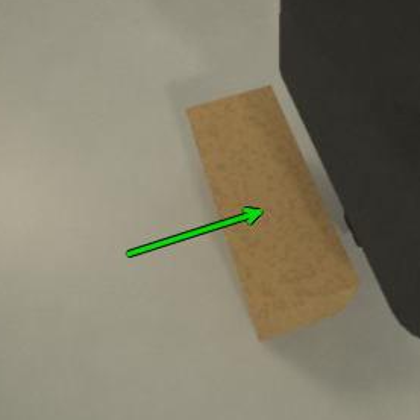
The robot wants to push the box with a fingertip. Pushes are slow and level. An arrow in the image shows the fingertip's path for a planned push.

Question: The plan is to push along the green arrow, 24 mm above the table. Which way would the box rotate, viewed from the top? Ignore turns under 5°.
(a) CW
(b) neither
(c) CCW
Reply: b
